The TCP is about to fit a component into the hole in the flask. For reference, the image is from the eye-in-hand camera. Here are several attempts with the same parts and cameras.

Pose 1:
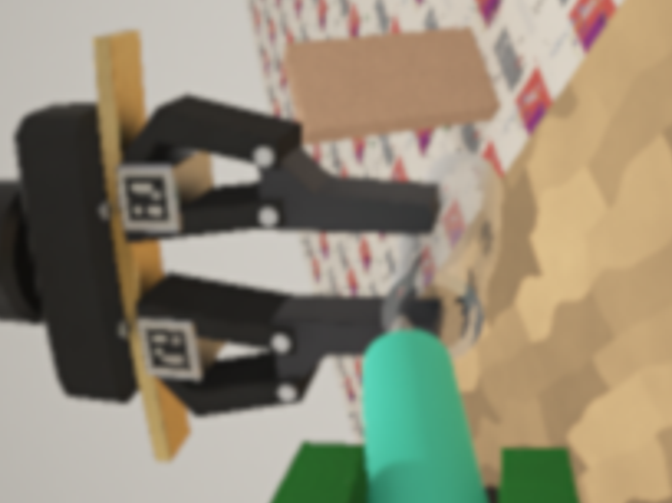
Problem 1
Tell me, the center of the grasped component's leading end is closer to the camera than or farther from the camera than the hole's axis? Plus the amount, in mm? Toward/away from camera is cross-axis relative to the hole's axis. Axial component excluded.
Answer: 2.2 mm farther
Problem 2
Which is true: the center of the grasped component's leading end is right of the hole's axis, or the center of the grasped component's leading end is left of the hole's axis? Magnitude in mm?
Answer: 6.7 mm left
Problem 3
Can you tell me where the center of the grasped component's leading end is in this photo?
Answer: (401, 319)
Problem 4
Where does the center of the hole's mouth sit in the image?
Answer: (432, 317)

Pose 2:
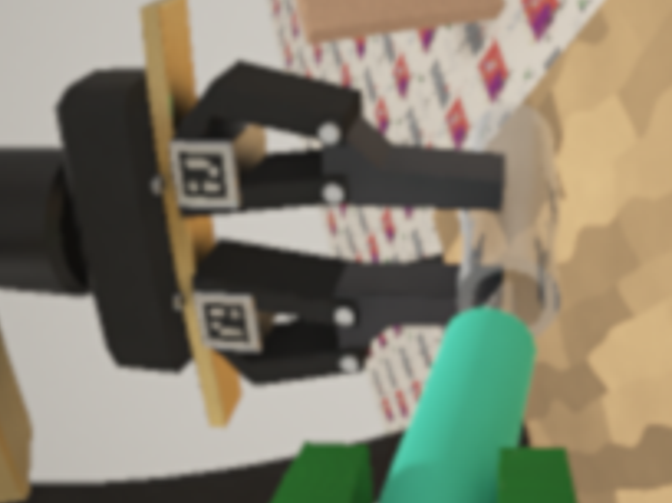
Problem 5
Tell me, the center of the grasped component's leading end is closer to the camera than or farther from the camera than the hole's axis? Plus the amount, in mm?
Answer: 4.7 mm closer
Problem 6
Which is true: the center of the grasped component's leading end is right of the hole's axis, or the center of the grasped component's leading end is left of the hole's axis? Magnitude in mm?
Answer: 0.1 mm left
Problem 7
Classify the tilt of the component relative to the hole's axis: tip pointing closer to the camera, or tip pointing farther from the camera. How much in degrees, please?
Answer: 0°
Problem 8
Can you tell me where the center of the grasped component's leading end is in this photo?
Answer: (508, 285)
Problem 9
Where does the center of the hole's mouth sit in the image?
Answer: (508, 301)

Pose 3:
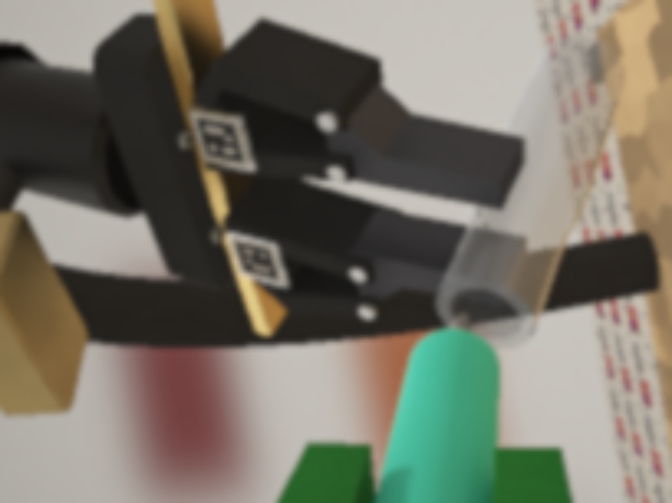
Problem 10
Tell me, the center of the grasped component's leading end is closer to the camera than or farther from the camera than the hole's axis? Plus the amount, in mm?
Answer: 3.4 mm farther
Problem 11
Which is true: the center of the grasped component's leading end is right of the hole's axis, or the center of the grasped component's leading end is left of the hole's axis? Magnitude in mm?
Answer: 4.4 mm left
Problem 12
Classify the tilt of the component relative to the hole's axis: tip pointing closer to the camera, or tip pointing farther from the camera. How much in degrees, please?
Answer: 28° farther
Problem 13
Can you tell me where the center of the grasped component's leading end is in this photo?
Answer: (462, 318)
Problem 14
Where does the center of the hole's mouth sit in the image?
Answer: (485, 314)

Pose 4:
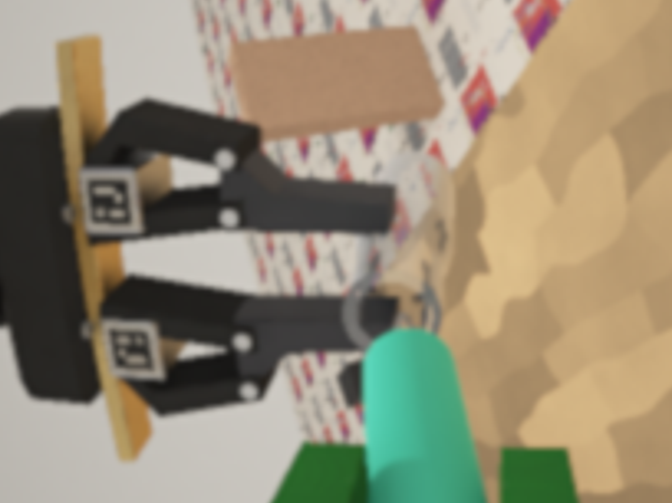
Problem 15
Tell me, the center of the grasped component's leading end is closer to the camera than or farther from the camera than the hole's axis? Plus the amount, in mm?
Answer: 2.3 mm closer
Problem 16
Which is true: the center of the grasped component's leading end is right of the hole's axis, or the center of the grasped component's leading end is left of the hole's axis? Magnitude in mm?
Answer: 2.5 mm right
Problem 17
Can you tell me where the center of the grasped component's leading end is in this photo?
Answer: (403, 316)
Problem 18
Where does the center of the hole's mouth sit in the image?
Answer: (392, 315)

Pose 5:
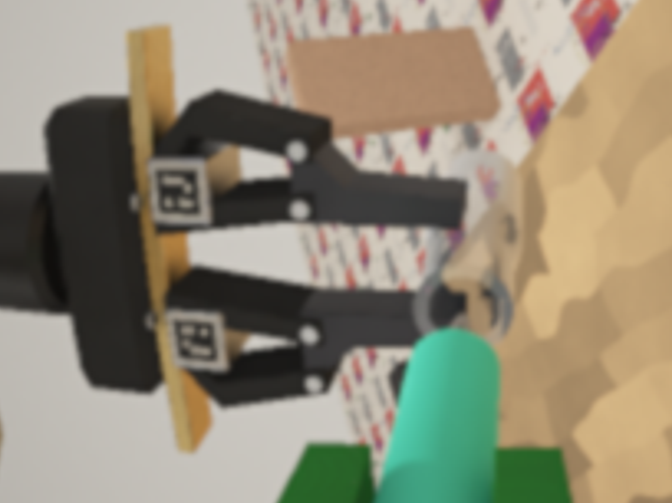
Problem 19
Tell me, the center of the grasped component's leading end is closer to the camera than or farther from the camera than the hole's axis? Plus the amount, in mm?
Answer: 0.0 mm
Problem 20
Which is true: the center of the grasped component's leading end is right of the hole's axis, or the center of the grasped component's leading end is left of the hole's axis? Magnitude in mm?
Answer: 0.0 mm
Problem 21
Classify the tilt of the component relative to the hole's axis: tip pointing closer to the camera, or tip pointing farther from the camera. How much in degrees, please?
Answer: 0°
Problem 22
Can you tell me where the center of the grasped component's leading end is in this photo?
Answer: (462, 318)
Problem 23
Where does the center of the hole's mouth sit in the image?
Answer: (463, 310)
